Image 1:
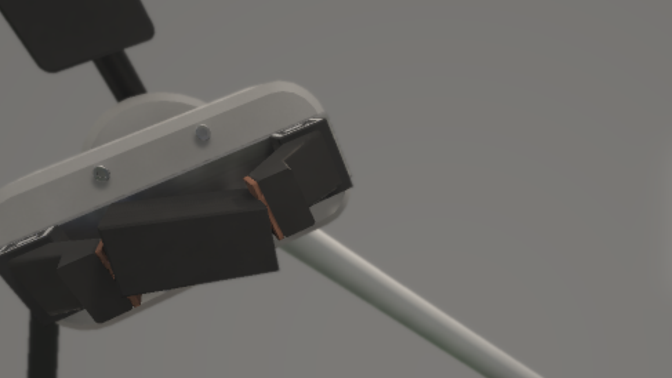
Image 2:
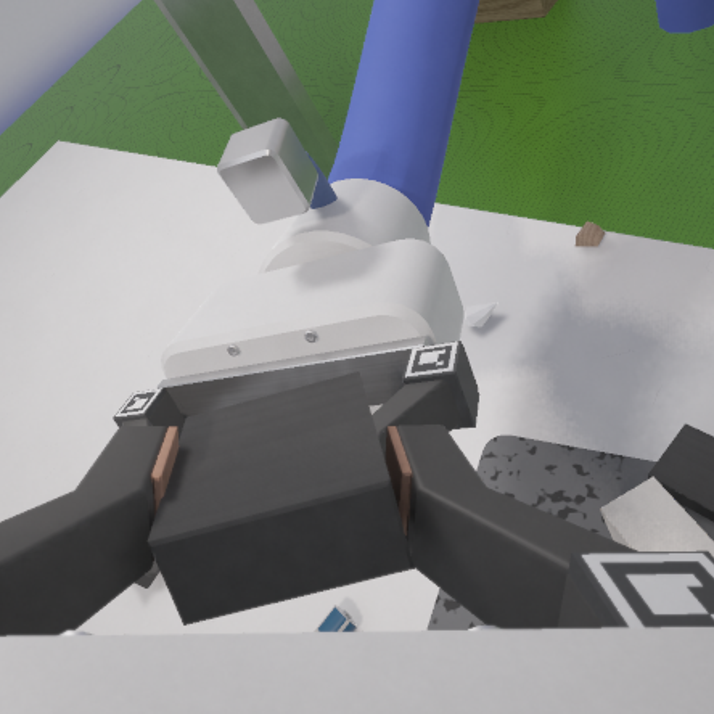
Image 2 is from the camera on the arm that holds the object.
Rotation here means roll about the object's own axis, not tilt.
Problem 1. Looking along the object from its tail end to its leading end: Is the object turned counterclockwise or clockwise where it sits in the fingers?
counterclockwise

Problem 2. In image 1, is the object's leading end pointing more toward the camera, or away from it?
toward

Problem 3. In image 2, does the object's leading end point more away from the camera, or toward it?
away

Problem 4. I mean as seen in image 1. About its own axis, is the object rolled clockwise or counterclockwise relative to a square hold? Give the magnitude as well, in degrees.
16 degrees clockwise

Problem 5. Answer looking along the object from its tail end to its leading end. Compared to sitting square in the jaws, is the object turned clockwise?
no
